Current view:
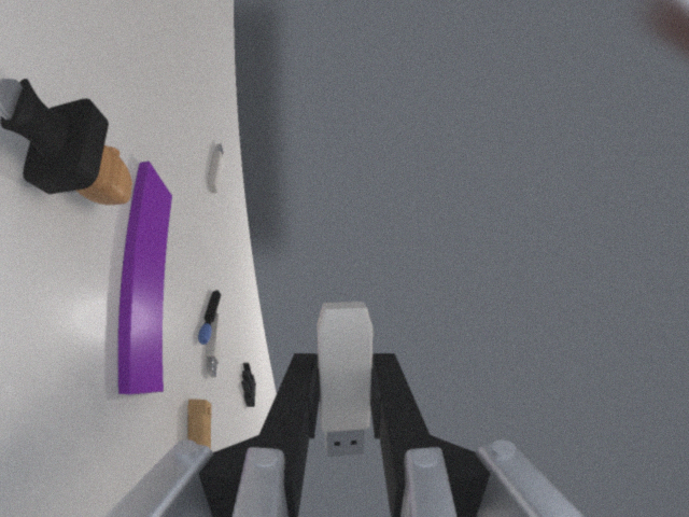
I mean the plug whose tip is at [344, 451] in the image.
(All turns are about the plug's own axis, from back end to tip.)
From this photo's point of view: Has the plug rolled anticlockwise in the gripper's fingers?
Yes
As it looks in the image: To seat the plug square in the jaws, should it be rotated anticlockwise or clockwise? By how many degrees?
7° clockwise
